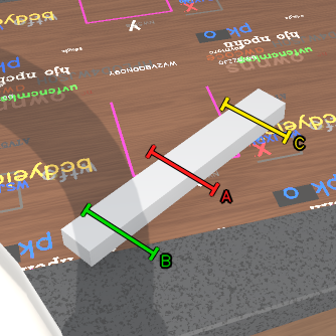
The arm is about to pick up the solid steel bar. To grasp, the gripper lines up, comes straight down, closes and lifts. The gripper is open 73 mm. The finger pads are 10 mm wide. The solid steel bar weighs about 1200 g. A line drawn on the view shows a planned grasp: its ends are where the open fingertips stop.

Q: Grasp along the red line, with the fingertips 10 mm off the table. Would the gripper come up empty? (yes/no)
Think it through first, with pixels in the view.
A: Open fingertips: [150, 151] and [214, 189]
Way in: clear.
The fingers overlap it by 8 mm from their tips.
Width at the pads: 33 mm
Once gripped, the pads press on it head-on.
Weight: about 1200 g
Center of mass: [183, 168], 4 mm horizontally from the middle of where it's gripped
The pads can hold that.
Answer: no
